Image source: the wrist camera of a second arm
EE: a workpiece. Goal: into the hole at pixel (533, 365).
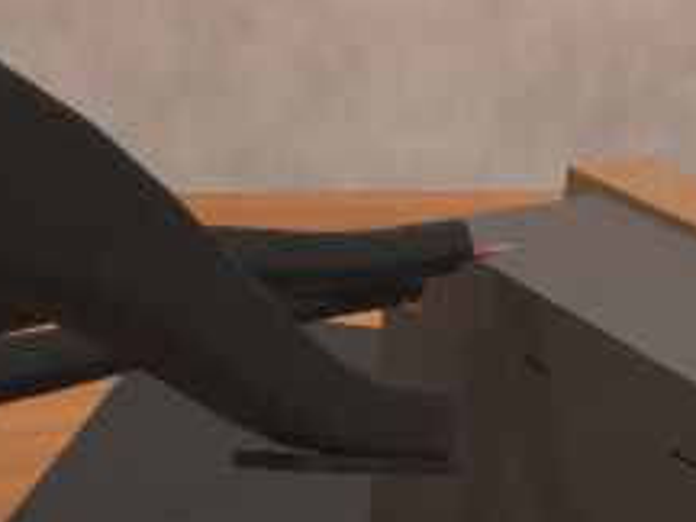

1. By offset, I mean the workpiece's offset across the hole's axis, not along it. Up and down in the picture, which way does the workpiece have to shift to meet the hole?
Down

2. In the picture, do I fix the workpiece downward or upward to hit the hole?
Fix it downward in the picture.

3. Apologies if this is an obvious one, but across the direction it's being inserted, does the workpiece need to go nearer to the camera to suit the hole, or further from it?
nearer

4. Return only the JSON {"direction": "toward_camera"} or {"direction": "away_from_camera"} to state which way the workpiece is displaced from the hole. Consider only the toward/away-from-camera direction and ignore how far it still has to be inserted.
{"direction": "away_from_camera"}

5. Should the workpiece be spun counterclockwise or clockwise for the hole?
Clockwise

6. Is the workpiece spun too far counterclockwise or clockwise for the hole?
Counterclockwise

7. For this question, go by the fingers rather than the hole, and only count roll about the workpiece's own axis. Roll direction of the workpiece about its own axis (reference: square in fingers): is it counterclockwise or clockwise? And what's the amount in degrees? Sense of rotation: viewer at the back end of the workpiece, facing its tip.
Hard to tell from this view: probably between 32 deg clockwise and 2 deg clockwise. A closer look or another angle would help.
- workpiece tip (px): [500, 250]
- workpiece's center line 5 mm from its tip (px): [475, 254]
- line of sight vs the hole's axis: 53 deg

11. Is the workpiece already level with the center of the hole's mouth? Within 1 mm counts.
yes
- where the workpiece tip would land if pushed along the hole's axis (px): [504, 249]
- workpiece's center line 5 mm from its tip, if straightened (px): [477, 254]
